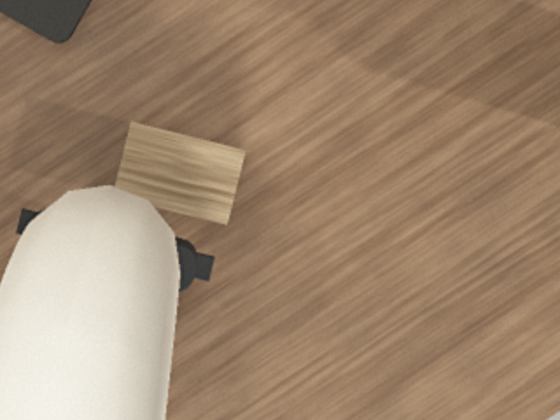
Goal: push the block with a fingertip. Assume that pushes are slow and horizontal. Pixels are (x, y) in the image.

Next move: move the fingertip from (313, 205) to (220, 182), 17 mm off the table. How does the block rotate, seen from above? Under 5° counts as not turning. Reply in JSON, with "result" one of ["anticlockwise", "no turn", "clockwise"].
{"result": "no turn"}
